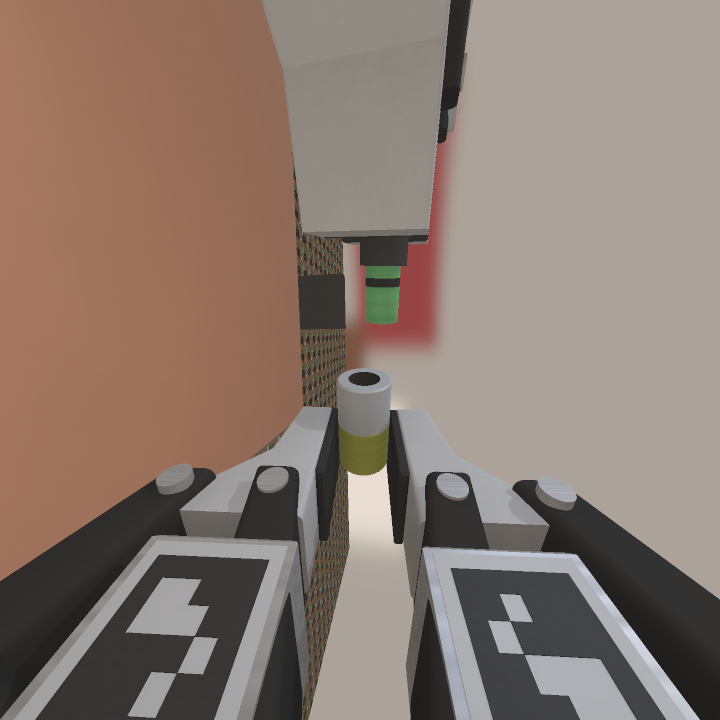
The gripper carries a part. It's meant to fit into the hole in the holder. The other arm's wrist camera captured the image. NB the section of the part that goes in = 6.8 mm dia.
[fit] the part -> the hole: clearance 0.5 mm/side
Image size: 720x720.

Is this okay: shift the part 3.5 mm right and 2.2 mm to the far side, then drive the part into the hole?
Not yet. That move goes the wrong way. Move the part 3.5 mm left and 2.2 mm to the far side. Then slide it straight in.
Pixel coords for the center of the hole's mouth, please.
[364, 378]
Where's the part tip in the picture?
[381, 320]
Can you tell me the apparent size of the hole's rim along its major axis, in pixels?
32 px
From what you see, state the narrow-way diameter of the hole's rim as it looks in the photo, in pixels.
14 px
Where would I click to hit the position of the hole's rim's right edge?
[380, 378]
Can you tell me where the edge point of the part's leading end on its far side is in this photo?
[380, 317]
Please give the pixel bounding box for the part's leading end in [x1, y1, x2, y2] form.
[365, 317, 397, 324]
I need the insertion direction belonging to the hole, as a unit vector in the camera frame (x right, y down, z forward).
[0.00, 0.93, 0.37]
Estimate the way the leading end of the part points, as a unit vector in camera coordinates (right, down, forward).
[0.00, 0.93, 0.37]
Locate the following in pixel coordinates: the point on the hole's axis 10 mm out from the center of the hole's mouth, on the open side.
[364, 338]
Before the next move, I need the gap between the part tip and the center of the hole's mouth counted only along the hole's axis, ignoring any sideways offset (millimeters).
14.6 mm
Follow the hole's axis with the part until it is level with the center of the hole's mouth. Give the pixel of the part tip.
[378, 383]
